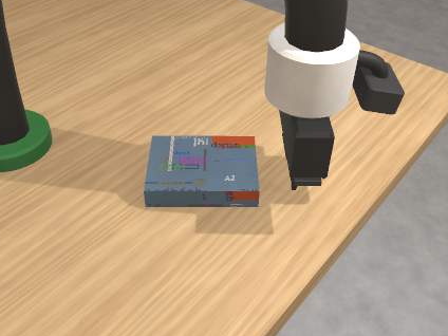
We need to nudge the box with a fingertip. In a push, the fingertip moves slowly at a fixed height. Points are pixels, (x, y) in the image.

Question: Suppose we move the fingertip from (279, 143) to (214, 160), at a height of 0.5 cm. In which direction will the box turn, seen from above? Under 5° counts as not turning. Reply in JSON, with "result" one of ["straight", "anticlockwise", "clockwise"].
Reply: {"result": "anticlockwise"}
